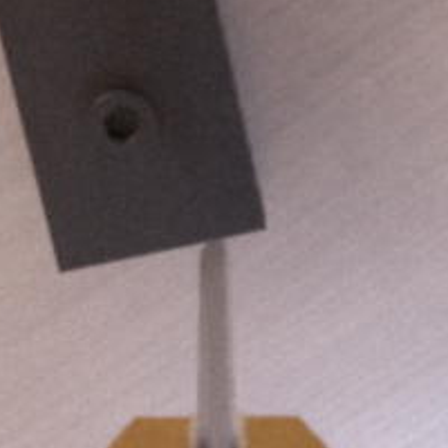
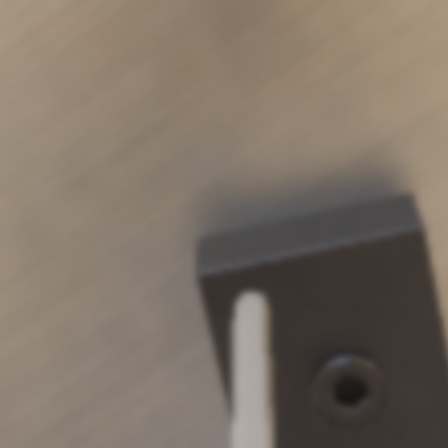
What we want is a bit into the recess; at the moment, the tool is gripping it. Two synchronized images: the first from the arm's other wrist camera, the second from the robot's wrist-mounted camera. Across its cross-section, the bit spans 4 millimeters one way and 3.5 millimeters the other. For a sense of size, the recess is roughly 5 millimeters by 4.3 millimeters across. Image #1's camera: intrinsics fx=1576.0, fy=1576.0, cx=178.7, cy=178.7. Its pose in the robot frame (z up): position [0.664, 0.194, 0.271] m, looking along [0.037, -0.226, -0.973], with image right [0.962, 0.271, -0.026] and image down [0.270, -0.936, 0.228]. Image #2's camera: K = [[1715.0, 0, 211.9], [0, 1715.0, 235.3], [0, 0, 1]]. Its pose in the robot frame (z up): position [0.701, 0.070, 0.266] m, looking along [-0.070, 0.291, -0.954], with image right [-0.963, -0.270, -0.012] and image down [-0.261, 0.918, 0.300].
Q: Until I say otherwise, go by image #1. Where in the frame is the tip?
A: (215, 252)
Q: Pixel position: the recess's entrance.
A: (121, 125)
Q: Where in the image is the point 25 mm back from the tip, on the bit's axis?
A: (215, 317)
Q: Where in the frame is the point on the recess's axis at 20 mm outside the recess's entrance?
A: (111, 156)
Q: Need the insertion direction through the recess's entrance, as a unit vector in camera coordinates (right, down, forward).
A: [0.03, -0.23, 0.97]
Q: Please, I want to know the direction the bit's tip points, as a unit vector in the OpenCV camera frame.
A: [0.02, -0.26, 0.96]
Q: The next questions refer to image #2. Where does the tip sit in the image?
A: (251, 306)
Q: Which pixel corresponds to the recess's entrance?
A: (350, 393)
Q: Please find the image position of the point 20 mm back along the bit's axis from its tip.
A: (252, 361)
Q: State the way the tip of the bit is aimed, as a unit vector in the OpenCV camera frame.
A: [0.02, -0.26, 0.96]
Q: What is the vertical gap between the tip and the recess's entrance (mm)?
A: 9.4 mm
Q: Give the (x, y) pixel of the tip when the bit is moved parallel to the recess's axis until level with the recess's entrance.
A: (250, 281)
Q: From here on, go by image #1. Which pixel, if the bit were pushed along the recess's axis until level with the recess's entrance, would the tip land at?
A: (215, 233)
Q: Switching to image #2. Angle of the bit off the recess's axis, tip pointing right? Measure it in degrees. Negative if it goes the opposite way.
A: 0.2
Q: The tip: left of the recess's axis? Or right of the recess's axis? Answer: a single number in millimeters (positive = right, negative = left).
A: -11.2
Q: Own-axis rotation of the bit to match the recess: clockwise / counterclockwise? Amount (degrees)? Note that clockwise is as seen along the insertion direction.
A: Clockwise, 9.1°
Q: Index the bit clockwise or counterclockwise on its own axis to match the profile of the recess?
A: Clockwise
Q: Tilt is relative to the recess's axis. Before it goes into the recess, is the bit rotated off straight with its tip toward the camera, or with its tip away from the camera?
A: It's rotated with its tip away from the camera.
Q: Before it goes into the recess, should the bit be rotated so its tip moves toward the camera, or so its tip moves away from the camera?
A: It should be rotated so its tip moves toward the camera.
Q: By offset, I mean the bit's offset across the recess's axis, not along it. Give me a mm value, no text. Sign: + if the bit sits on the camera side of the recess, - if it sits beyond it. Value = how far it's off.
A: 16.8
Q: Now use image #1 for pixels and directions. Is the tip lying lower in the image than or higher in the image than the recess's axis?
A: Lower
